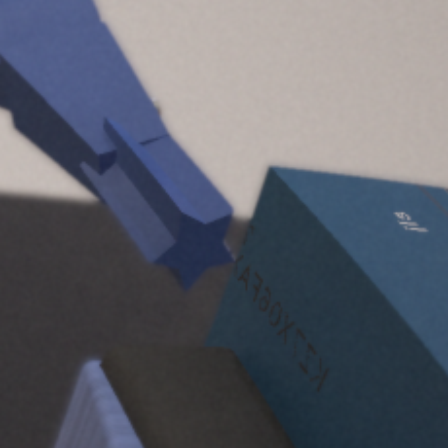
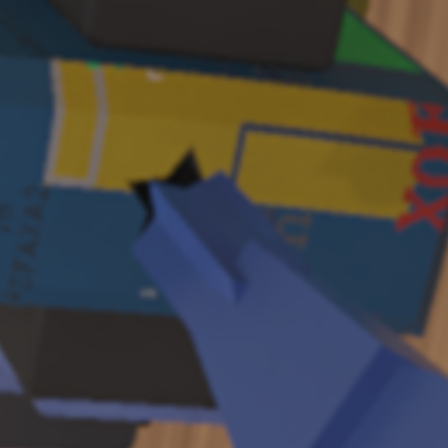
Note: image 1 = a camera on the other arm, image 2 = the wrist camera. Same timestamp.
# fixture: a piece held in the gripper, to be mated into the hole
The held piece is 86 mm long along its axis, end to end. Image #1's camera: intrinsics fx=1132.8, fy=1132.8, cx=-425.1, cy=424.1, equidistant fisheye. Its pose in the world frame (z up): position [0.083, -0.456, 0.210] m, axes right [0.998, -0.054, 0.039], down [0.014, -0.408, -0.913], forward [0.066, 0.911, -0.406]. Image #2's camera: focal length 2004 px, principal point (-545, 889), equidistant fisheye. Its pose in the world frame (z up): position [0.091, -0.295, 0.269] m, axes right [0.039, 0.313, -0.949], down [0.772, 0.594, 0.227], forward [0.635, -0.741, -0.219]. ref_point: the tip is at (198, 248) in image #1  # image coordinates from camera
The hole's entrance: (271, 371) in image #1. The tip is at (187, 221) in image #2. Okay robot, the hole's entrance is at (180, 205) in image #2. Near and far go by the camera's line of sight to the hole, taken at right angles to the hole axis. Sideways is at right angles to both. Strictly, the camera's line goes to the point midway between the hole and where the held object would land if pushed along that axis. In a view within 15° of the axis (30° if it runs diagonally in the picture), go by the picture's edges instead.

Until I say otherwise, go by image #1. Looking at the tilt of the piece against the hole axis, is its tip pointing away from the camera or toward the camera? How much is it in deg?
0°

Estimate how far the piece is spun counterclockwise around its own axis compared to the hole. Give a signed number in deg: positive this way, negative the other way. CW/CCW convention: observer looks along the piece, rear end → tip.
-22

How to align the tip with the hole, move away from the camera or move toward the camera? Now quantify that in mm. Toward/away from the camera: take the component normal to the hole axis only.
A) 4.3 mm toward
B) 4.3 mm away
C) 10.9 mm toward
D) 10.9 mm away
B

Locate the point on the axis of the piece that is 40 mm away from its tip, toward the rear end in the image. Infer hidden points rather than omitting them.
(23, 34)

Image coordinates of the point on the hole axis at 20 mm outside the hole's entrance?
(161, 217)

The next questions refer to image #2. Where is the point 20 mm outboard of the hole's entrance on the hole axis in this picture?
(290, 339)

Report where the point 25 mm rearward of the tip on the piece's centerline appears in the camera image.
(343, 417)

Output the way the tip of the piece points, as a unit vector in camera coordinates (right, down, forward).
[-0.02, -0.67, 0.75]

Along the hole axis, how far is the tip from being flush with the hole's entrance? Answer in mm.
9.7 mm

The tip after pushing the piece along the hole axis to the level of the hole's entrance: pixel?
(138, 163)

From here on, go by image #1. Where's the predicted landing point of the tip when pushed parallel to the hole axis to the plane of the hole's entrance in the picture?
(257, 329)
